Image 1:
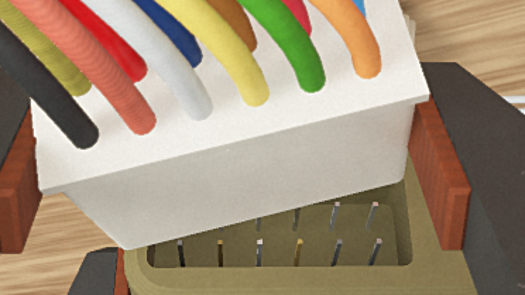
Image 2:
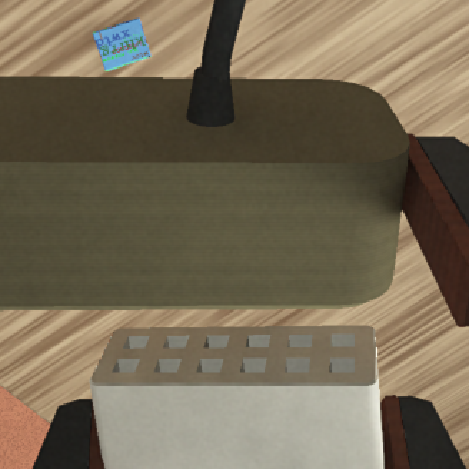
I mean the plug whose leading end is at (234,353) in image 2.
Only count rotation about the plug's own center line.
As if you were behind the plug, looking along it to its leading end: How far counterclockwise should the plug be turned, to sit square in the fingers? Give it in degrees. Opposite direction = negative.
-12
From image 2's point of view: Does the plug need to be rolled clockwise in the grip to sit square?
no
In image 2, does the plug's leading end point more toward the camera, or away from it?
toward
